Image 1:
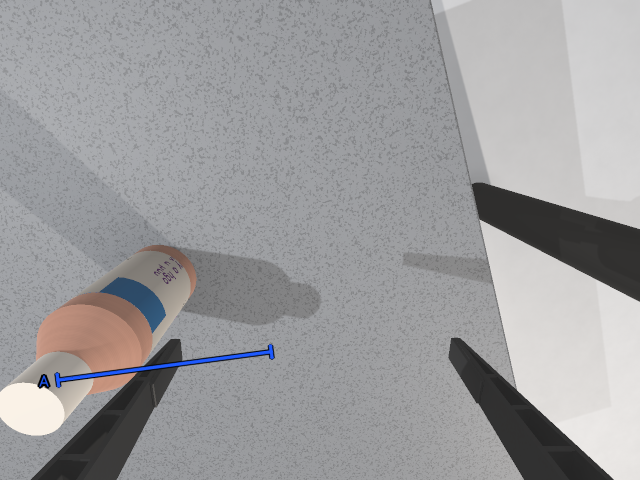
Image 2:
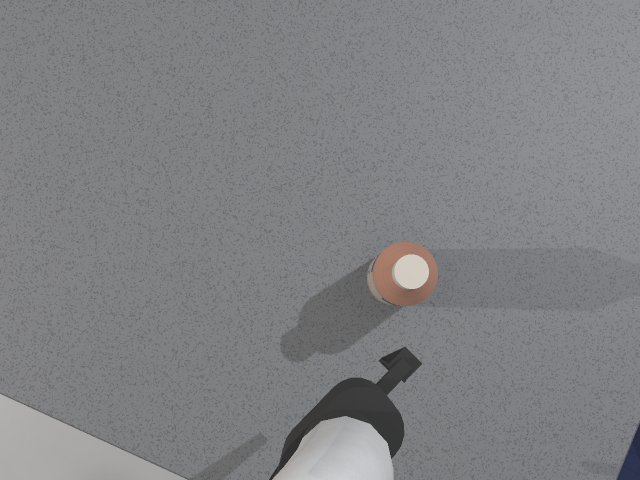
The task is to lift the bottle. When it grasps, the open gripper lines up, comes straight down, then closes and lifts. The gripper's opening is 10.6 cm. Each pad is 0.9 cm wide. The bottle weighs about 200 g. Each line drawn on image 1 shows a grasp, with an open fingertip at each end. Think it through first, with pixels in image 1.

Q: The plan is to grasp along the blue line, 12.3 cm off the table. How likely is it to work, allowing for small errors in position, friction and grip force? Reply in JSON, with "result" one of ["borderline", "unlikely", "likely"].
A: Open fingertips: (57, 380) and (271, 351)
Way in: a finger hits the bottle at (24, 423).
Answer: {"result": "unlikely"}
